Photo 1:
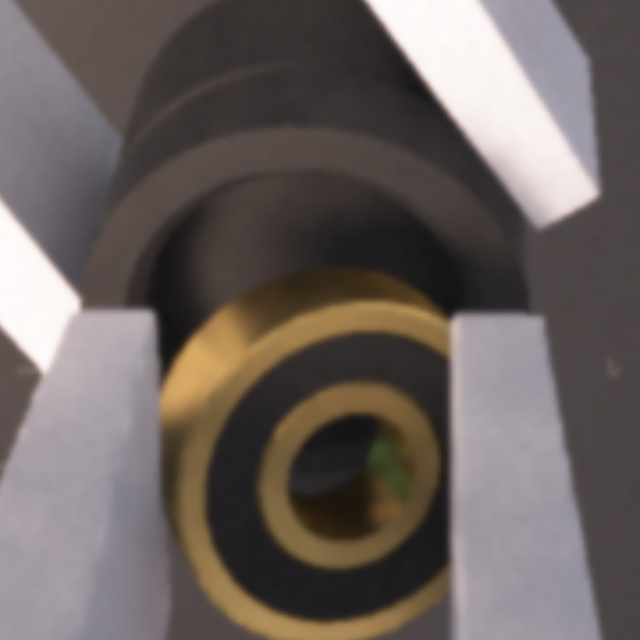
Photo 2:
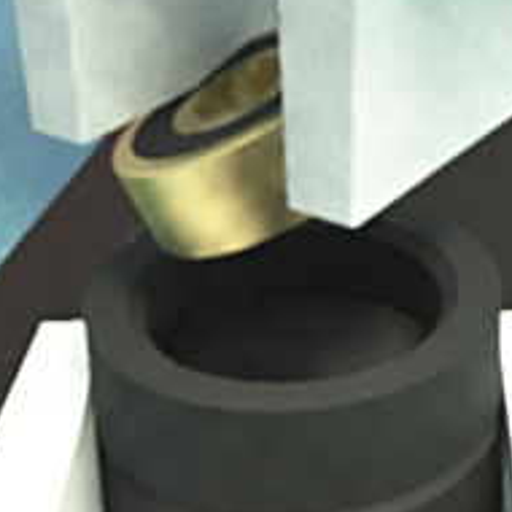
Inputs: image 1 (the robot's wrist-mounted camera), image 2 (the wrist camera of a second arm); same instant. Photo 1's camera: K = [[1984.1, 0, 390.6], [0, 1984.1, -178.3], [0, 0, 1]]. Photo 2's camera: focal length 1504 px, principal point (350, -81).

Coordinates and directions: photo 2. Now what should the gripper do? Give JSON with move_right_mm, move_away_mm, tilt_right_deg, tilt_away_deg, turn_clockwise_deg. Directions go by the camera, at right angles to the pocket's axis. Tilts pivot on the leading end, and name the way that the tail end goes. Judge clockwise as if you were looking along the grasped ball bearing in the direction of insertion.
{"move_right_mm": -0.1, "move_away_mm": -2.2, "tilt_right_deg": 25, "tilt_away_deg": -3, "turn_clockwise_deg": 0}
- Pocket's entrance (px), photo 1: (304, 326)
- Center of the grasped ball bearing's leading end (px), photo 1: (317, 431)
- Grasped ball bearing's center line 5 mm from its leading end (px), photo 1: (342, 465)
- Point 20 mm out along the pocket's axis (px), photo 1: (281, 535)
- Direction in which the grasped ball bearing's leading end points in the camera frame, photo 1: [-0.33, -0.11, 0.94]
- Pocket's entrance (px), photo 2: (293, 287)
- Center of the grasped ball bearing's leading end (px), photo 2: (287, 164)
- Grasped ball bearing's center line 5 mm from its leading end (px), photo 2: (254, 106)
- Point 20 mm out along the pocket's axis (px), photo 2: (279, 24)
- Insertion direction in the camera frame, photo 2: [0.04, 0.96, 0.28]
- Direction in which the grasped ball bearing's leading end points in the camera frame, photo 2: [0.46, 0.86, 0.23]
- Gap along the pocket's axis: 8.6 mm
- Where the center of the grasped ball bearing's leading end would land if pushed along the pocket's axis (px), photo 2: (293, 272)
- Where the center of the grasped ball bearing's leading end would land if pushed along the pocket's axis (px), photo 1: (324, 348)
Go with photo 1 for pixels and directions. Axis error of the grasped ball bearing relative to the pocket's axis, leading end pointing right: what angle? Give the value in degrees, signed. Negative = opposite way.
-19
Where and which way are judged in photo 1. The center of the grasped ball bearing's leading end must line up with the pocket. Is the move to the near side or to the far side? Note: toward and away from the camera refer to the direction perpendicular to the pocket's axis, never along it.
Near side
